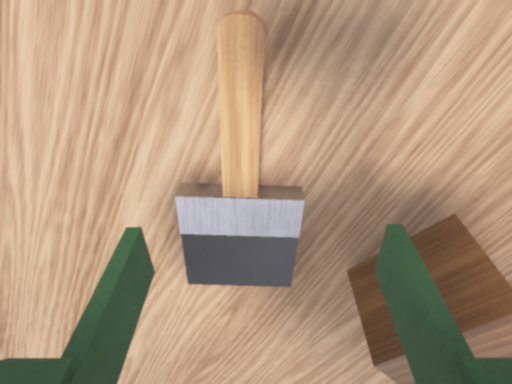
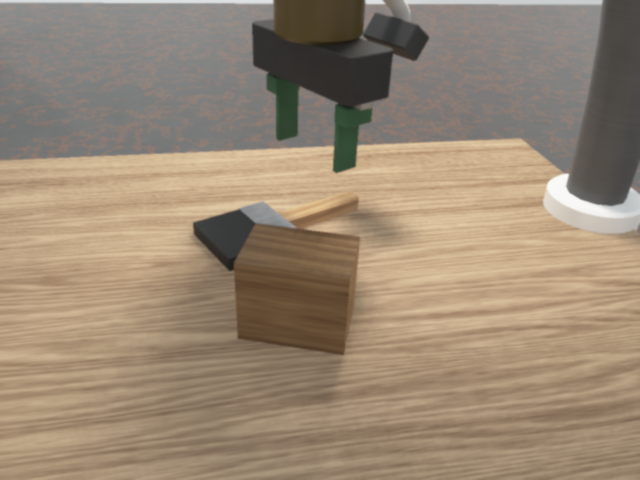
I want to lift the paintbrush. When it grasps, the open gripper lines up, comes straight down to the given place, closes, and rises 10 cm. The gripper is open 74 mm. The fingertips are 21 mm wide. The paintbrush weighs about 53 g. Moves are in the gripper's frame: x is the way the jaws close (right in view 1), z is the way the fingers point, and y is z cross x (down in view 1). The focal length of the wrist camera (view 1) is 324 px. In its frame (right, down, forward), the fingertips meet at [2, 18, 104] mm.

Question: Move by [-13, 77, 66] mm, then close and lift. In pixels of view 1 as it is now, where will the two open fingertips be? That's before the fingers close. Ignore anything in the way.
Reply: [183, 259] and [301, 259]

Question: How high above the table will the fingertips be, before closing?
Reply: 6 mm

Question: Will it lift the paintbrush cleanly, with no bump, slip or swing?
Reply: Yes

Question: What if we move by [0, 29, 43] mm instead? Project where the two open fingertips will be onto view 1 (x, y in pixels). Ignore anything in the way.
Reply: [186, 226] and [340, 224]

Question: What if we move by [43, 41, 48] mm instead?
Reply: [274, 236] and [419, 234]

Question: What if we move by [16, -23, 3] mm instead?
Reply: [188, 184] and [446, 181]

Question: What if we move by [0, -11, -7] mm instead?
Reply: [134, 239] and [394, 237]

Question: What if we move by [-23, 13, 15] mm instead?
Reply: [110, 245] and [300, 243]

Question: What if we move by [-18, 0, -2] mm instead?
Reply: [93, 253] and [325, 252]
